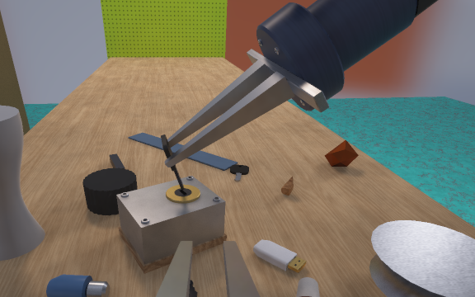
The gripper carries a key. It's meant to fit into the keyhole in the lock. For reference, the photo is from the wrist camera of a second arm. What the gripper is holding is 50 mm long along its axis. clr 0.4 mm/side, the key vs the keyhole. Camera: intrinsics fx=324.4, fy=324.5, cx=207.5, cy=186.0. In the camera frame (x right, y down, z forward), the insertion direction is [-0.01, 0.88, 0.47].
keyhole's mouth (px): x=183, y=192
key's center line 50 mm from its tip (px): x=163, y=140
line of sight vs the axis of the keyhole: 61°
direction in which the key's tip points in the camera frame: [0.24, 0.73, 0.63]
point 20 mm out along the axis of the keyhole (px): x=182, y=171
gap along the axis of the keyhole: 3.5 mm
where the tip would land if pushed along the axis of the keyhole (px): x=183, y=192

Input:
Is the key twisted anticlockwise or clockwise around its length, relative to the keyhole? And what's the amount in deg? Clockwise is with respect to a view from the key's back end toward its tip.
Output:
Hard to tell from this view: probably between 37° clockwise and 7° anticlockwise. I'd look again from closer, or from another side.

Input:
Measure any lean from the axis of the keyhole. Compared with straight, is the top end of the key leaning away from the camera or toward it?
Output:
Toward

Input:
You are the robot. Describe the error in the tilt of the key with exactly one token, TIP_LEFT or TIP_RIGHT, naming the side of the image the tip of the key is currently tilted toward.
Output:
TIP_RIGHT

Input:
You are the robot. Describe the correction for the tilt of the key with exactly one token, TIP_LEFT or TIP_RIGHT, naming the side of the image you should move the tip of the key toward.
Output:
TIP_LEFT
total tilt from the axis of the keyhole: 19°
